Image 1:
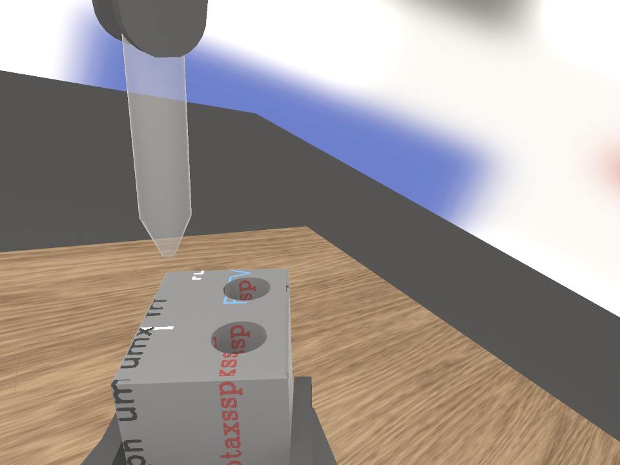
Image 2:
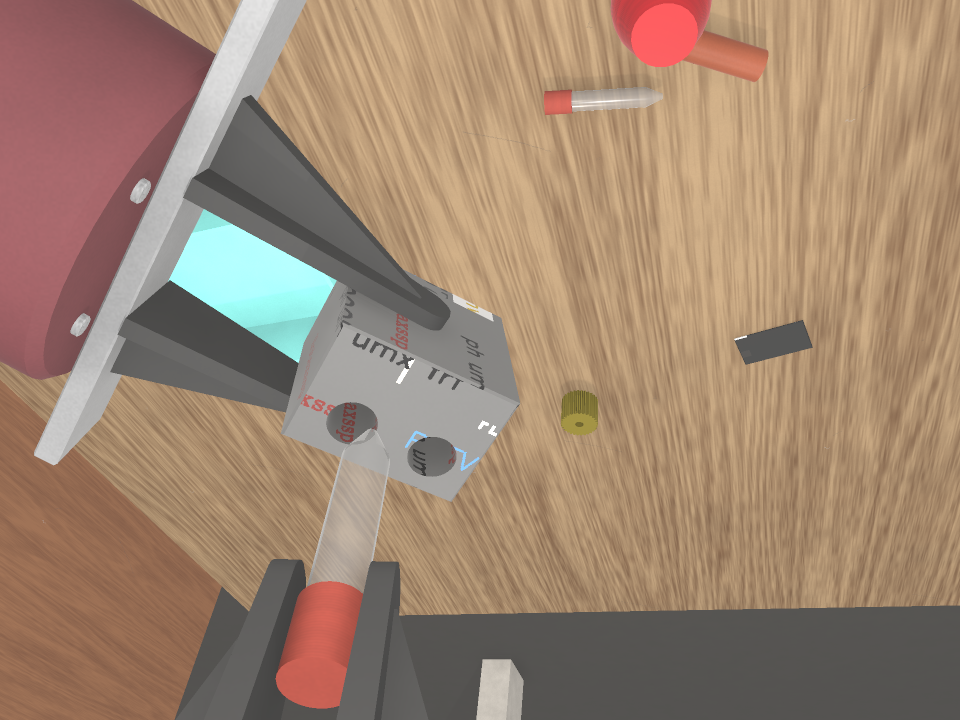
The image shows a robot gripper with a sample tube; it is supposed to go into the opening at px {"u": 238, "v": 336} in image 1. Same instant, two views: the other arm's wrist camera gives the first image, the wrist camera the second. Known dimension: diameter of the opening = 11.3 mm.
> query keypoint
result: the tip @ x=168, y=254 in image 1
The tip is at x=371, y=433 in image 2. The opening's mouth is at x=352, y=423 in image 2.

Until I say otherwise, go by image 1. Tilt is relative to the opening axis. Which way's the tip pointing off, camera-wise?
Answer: Away from the camera.
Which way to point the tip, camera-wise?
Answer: Toward the camera.
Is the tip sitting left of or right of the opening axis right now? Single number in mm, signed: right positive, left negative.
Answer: -12
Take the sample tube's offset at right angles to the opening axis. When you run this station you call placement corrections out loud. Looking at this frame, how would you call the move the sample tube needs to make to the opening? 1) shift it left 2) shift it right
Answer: 2
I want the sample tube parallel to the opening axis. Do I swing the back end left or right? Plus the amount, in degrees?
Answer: Left, 3°
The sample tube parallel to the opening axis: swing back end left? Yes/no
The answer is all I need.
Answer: Yes
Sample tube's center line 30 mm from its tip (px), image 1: x=156, y=90
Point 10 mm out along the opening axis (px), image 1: x=235, y=293
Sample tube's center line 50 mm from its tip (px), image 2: x=323, y=651
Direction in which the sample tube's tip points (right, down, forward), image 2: [0.01, -0.53, 0.85]
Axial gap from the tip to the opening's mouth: 19 mm
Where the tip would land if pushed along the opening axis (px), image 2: x=375, y=383
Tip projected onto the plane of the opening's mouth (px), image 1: x=179, y=339
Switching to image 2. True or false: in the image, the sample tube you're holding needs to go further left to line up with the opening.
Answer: True
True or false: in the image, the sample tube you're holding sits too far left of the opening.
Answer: False
